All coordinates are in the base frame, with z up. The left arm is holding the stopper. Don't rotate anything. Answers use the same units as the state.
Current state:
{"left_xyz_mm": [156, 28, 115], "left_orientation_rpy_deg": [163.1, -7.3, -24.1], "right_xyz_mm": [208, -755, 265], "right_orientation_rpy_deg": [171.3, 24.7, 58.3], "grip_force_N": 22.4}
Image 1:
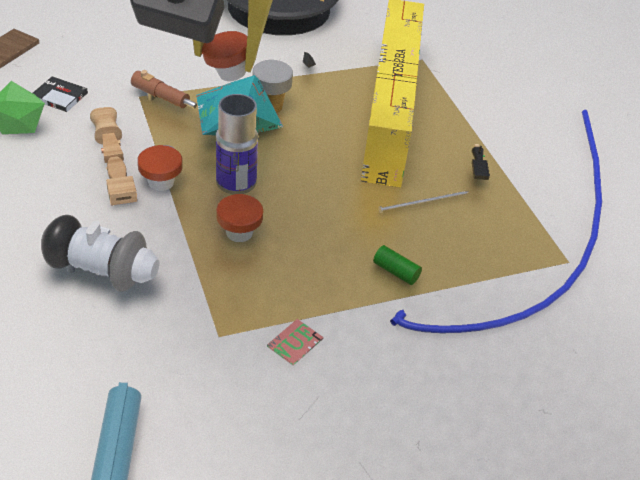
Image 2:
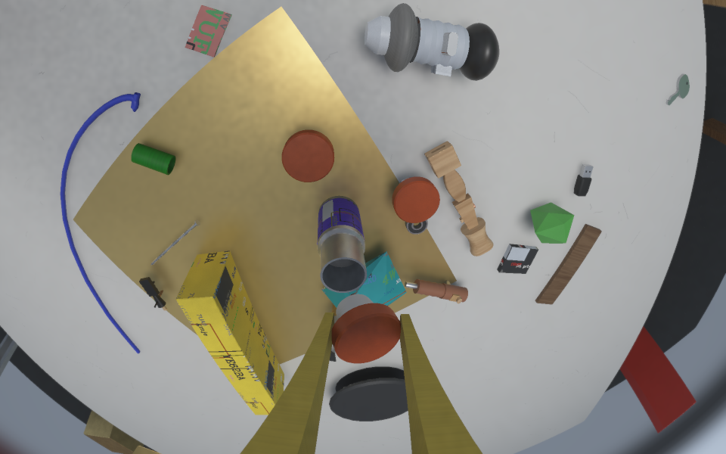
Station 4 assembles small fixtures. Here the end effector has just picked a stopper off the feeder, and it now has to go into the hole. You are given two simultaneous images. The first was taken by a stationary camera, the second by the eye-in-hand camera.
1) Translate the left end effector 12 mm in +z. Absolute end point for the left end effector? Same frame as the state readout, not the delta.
[156, 28, 127]
